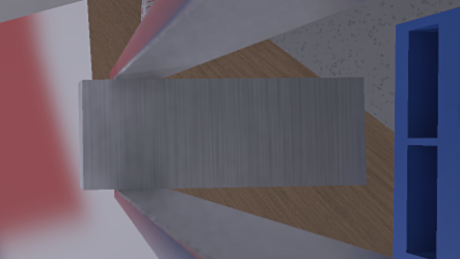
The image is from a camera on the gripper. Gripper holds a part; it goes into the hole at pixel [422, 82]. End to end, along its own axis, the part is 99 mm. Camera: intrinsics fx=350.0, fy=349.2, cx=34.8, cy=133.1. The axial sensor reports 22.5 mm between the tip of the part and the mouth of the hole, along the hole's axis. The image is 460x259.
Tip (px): (356, 131)
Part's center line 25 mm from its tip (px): (287, 132)
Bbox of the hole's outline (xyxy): [407, 23, 438, 138]
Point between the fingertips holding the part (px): (135, 134)
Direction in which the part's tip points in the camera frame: [1.00, -0.01, 0.03]
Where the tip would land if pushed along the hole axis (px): (412, 132)
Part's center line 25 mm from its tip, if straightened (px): (291, 129)
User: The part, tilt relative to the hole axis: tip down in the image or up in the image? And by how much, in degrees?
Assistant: 2° up
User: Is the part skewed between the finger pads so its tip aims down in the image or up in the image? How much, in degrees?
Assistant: 1° down
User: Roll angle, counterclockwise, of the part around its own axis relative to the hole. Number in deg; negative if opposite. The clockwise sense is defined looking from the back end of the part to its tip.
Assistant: 0
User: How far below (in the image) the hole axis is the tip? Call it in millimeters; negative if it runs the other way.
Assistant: 17.9
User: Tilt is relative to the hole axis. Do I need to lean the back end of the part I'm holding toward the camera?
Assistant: Yes.
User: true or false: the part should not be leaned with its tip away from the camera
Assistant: false
